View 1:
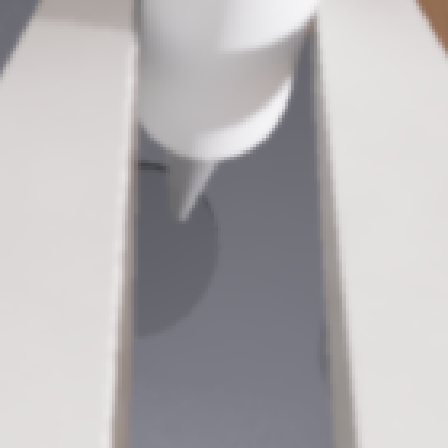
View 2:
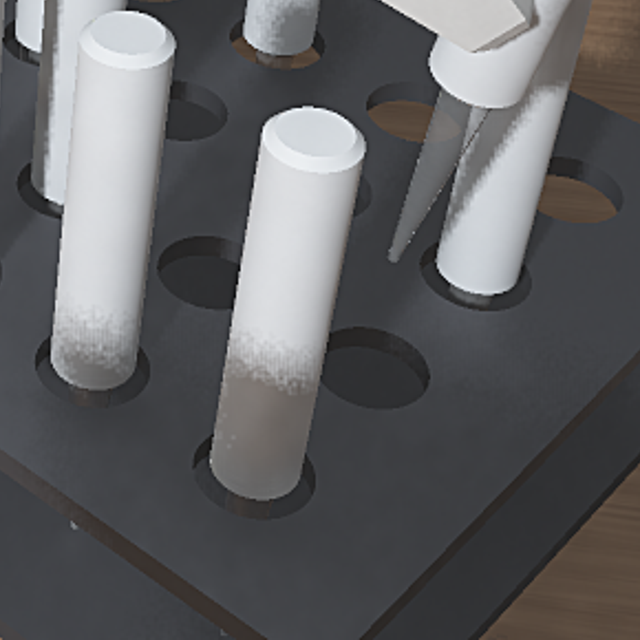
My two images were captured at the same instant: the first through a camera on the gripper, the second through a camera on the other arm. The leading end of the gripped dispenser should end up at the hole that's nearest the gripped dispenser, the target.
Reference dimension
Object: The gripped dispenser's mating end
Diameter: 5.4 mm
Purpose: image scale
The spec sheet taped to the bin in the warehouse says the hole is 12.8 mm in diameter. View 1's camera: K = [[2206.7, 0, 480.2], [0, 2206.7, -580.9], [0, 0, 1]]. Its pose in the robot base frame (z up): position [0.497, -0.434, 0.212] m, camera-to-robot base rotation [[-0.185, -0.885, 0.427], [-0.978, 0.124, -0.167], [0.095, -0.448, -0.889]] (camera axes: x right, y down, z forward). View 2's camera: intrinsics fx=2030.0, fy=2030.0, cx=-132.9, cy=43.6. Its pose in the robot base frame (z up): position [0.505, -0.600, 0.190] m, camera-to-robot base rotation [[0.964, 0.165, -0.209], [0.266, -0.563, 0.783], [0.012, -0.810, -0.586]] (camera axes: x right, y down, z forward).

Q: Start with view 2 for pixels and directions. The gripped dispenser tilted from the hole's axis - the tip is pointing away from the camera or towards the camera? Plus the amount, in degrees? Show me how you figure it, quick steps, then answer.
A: If it were straight, the gripped dispenser would be seen about 50° from end-on
It's seen about 45° from end-on
Its rear end leans 50 - 45 = 5° towards the camera, so its tip points away from the camera
=> away, 5°

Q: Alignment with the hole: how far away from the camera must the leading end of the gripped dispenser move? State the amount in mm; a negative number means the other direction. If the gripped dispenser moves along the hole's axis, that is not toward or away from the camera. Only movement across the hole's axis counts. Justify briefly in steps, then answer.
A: Tip at [392, 257], hole at [371, 367]
Gap along the axis ≈ 19.4 mm
Pushed straight in, it lands at [363, 390]
Its miss has a component of 24.1 px towards the camera
Scale that way ≈ 6.26 px/mm
Offset = 24.1 / 6.26 = 3.8 mm
=> +3.8

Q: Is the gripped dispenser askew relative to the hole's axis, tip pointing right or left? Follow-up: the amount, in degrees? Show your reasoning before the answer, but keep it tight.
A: Tip at [392, 257]
20 mm back along its center line: [453, 126]
If it were straight, that would be at [426, 105]
The difference has a component of 31.1 px right
At about 10.63 px/mm, that's 31.1 / 10.63 = 2.9 mm
Its rear end leans asin(2.9 / 20) = 8° that way, so its tip points left
=> left, 8°
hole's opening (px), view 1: [134, 248]
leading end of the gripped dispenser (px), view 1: [178, 213]
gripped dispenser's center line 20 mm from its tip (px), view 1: [199, 120]
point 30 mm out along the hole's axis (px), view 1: [114, 195]
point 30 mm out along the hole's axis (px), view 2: [417, 157]
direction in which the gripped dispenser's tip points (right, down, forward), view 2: [-0.12, 0.71, 0.69]
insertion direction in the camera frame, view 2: [-0.01, 0.81, 0.59]
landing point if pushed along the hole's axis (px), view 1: [185, 245]
